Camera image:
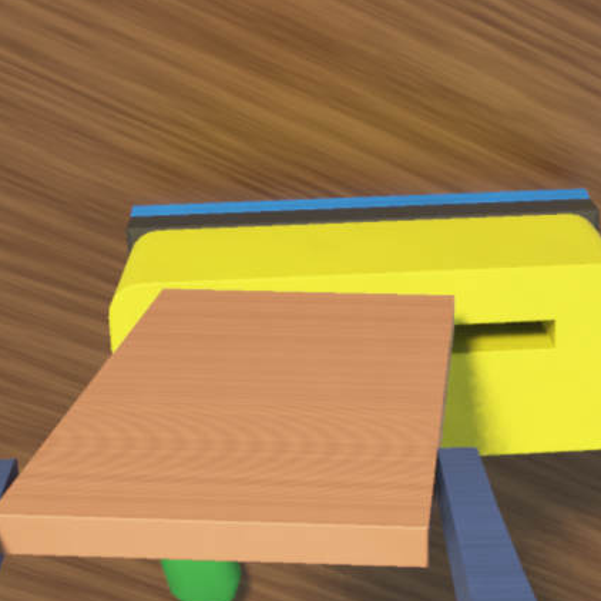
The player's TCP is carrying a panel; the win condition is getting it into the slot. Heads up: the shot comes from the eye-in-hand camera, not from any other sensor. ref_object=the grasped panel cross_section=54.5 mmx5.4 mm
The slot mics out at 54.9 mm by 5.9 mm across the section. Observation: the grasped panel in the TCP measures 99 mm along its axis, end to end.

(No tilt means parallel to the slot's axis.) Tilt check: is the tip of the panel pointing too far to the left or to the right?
right

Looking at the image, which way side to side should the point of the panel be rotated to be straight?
Left

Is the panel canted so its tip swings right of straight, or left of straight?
Right

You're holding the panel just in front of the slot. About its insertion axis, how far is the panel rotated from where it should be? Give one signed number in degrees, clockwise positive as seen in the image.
+2°

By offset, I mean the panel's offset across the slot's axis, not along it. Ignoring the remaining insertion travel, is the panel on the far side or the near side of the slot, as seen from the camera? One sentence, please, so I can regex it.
It is on the near side.

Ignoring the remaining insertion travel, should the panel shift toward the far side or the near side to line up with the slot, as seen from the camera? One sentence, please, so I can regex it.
It should shift toward the far side.

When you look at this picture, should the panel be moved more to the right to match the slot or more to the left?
right
